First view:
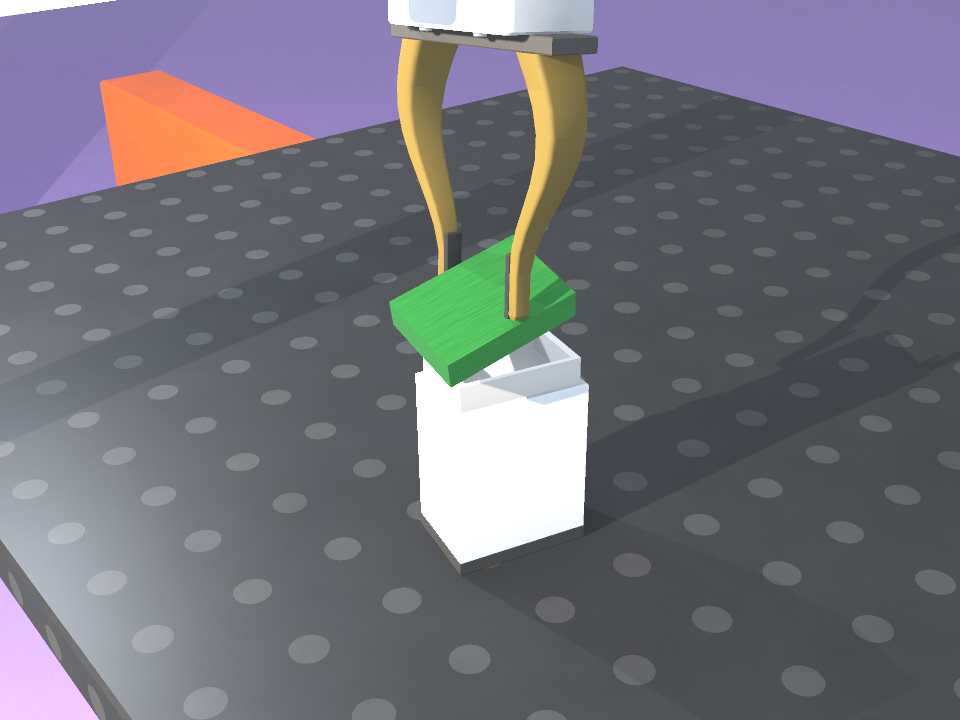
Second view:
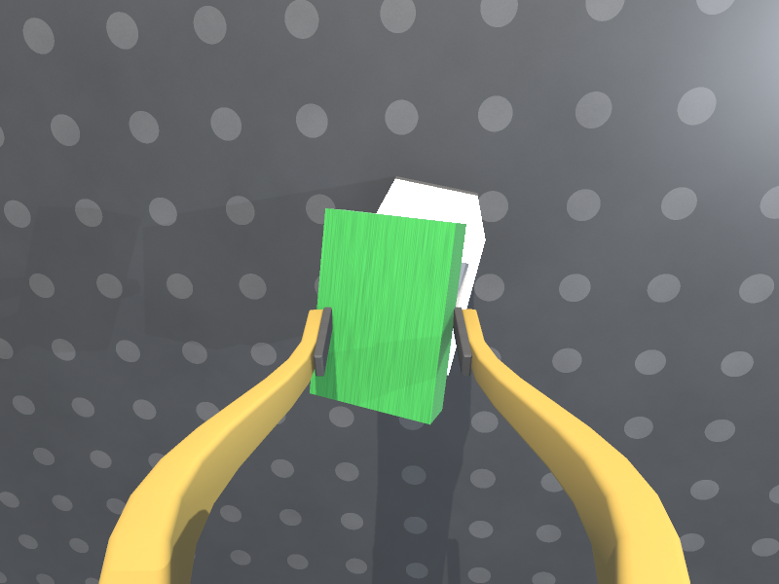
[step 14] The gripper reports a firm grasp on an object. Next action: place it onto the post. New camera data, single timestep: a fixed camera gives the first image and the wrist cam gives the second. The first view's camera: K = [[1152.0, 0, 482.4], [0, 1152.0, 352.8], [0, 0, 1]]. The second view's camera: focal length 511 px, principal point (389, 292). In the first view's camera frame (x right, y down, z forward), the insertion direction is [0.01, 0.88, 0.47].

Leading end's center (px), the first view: (484, 320)
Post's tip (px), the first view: (501, 353)
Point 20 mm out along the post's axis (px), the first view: (501, 310)
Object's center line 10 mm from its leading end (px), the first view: (482, 303)
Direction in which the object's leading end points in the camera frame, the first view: [0.07, 0.65, 0.76]
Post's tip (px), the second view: (411, 314)
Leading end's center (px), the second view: (393, 308)
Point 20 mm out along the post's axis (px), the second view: (406, 339)
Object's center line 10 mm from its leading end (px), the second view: (381, 313)
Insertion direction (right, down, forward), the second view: [0.12, -0.40, 0.91]
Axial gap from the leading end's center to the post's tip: 20.9 mm
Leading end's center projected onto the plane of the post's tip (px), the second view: (399, 284)
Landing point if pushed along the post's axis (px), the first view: (484, 366)
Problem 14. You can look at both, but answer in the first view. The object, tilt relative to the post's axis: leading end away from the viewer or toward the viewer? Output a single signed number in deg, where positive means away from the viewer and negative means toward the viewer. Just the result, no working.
+21
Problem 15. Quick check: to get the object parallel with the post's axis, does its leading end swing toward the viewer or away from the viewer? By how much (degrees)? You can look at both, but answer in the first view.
21° toward
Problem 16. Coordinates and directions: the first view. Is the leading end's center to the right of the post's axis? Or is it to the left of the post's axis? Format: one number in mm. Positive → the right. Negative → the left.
-6.9
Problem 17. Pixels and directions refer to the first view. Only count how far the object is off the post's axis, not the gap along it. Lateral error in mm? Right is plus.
-6.9 mm
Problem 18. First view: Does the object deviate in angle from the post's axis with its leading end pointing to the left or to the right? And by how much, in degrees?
3° right
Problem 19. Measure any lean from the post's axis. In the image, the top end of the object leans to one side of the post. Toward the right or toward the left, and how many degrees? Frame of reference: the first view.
Toward the left, 3°
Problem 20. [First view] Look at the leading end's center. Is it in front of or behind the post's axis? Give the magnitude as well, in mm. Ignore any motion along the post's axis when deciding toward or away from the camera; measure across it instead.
10.8 mm in front
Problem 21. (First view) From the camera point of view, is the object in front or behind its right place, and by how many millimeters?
In front, 10.8 mm
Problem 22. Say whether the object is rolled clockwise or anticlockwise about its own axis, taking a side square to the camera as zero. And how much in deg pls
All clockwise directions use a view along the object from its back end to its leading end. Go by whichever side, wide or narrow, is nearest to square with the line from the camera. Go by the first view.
31° anticlockwise
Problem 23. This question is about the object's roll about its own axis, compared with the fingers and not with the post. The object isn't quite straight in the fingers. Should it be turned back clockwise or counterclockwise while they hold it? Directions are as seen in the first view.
It should be turned back counterclockwise, 7 degrees.
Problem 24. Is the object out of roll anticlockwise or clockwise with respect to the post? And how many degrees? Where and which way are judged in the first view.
8° anticlockwise
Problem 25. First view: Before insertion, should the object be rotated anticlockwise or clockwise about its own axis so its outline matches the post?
Clockwise
